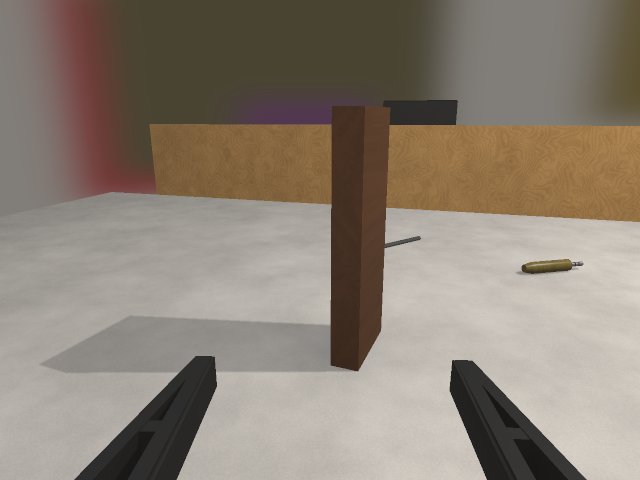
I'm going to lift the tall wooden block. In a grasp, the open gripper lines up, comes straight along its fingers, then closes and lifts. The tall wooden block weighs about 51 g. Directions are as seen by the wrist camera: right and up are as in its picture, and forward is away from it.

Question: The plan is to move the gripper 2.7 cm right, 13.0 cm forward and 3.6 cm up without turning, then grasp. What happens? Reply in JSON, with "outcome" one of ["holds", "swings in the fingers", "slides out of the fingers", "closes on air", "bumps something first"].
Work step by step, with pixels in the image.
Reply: Open fingertips: (324, 232) and (428, 233)
Their height above the table: 6.1 cm
Way in: clear.
The fingers overlap it by 3.8 cm from their tips.
Width at the pads: 2.0 cm
Once gripped, the pads press on it head-on.
Weight: about 51 g
Center of mass: (360, 236)
The pads can hold that.
Answer: {"outcome": "holds"}

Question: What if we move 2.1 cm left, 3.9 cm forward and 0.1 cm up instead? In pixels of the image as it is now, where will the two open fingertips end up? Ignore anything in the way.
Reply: (179, 332) and (349, 335)

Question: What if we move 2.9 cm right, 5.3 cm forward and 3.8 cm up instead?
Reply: (330, 223) and (486, 224)

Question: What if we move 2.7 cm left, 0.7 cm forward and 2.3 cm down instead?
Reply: (117, 452) and (335, 457)

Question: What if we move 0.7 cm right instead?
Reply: (243, 371) and (478, 375)

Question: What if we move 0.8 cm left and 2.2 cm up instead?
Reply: (181, 281) and (415, 283)

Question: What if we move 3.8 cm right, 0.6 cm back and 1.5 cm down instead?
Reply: (376, 446) and (628, 452)

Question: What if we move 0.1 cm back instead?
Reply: (215, 372) and (451, 376)

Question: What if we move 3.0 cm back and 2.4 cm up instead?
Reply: (173, 284) and (505, 288)
